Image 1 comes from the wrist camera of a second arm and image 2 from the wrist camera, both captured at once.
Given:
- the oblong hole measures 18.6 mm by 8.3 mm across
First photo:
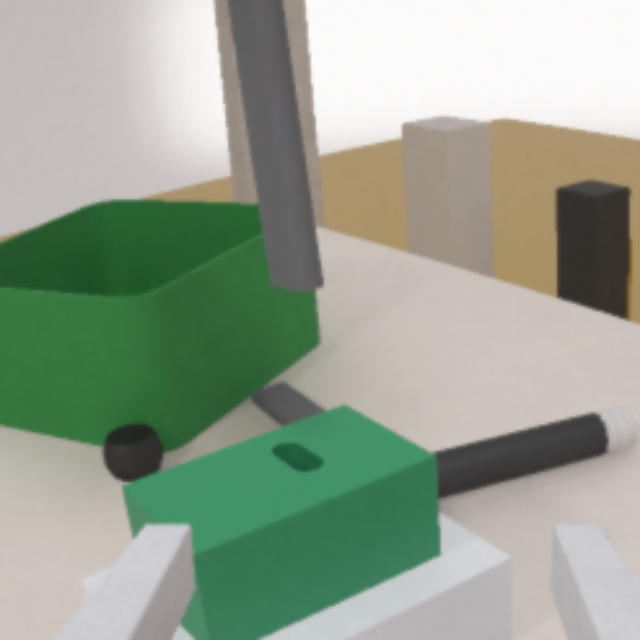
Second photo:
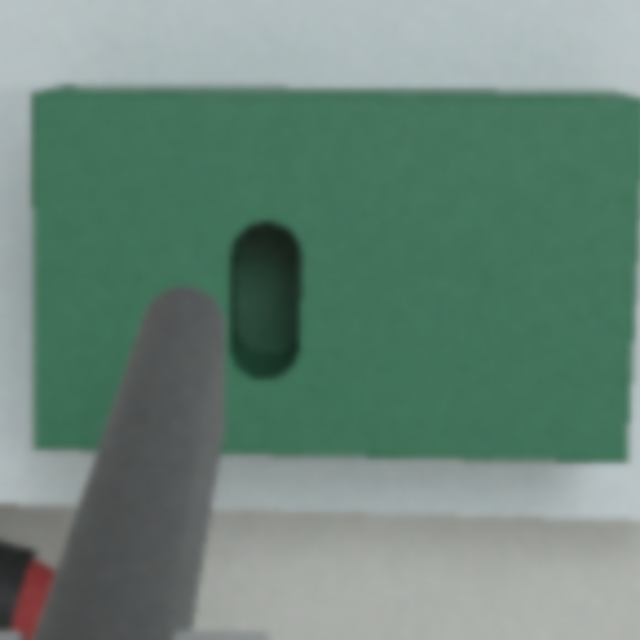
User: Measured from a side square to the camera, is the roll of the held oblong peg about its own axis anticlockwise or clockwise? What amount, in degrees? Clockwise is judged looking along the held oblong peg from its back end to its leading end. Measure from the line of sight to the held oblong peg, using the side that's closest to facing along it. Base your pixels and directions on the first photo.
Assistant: 29° anticlockwise
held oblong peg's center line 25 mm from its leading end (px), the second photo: [165, 454]
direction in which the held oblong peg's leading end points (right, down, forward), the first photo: [0.12, 0.91, 0.39]
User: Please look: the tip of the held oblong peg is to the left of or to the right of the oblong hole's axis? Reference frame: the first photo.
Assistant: right
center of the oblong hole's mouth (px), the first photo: [297, 456]
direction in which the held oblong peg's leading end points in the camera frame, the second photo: [0.08, -0.31, 0.95]
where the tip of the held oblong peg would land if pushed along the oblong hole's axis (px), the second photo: [208, 317]
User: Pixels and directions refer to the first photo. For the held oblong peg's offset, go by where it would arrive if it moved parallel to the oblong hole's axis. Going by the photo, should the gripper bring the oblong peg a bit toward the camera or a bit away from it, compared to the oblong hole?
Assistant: A bit toward the camera, 5.0 mm.
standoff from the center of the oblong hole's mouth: 44.8 mm
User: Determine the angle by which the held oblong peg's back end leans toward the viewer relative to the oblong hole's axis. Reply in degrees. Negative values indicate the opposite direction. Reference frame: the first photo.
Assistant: -5
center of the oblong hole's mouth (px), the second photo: [265, 301]
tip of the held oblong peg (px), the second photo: [183, 378]
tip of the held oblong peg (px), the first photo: [297, 284]
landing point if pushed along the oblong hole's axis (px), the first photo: [314, 445]
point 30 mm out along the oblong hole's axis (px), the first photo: [284, 349]
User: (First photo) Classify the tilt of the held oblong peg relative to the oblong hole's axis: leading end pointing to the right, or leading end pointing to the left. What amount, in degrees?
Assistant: 3° right
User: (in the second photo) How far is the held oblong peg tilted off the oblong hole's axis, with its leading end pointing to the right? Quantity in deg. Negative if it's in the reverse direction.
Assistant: 0
